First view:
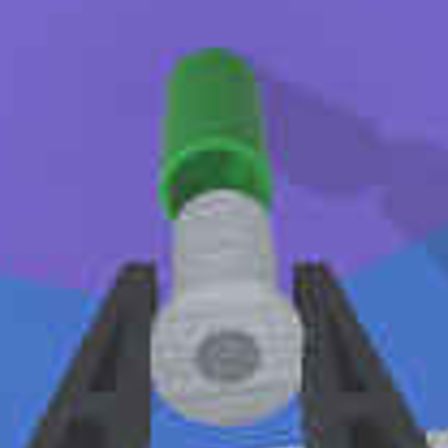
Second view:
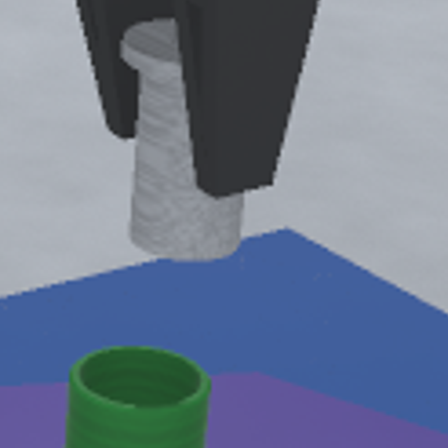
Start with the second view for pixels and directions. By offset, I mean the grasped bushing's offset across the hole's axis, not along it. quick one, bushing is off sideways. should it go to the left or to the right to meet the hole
to the left
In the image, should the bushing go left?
Yes
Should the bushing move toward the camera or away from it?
toward
